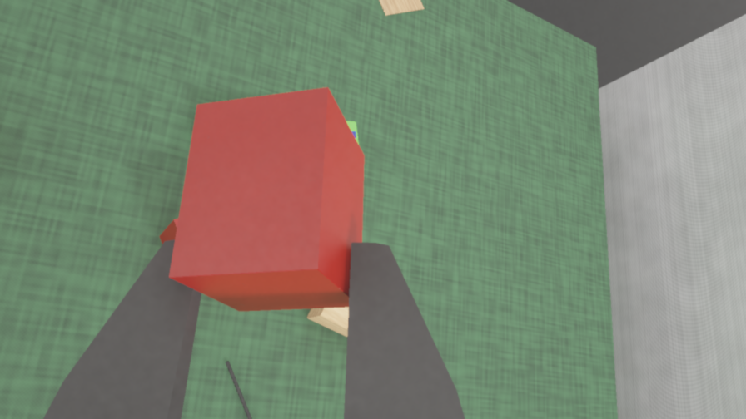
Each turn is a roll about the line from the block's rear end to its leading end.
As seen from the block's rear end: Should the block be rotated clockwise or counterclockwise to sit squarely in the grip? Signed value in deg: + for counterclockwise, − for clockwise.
-13.7
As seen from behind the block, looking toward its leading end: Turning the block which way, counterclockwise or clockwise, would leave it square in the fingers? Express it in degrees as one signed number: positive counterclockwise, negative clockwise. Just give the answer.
-13.7
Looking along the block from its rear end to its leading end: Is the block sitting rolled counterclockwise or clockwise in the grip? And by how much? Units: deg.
counterclockwise, 13.7°
